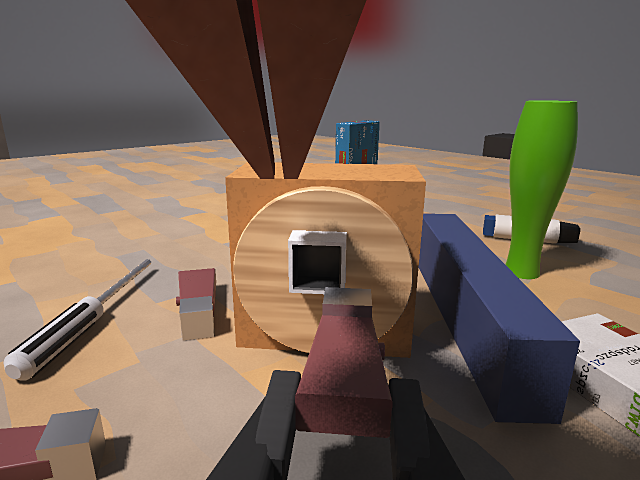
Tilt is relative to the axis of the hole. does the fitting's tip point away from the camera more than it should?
yes
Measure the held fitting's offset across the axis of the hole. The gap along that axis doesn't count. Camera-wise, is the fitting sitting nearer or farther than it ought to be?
farther
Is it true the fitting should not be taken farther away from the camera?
Yes
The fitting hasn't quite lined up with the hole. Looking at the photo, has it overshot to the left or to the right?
It has overshot to the right.
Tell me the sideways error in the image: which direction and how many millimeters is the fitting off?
Right, 13.1 mm
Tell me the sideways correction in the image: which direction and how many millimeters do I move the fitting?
Left, 13.1 mm
